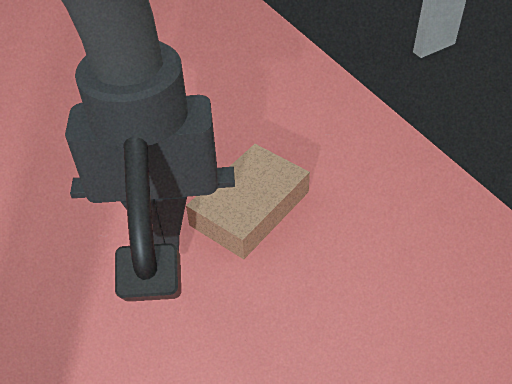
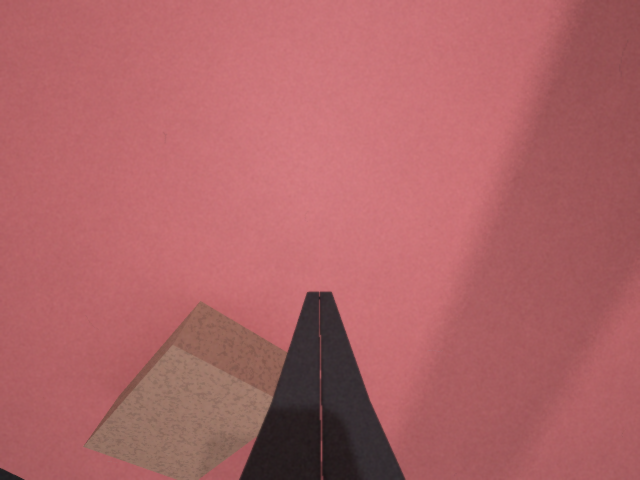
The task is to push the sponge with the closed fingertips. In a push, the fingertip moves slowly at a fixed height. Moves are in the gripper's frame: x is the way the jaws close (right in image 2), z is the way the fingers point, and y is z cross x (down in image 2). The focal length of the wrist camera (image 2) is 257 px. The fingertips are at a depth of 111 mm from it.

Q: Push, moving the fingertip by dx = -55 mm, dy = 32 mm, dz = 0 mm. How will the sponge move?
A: It slides, and turns counterclockwise by about 10° (seen from above).

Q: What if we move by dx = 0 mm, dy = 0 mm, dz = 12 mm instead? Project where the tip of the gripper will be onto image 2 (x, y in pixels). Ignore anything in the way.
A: [319, 280]

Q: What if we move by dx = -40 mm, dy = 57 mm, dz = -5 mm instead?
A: [241, 394]

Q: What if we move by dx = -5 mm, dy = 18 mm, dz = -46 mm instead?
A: [303, 444]

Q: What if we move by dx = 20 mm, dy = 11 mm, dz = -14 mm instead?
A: [369, 340]

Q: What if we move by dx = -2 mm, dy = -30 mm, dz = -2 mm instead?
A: [313, 236]
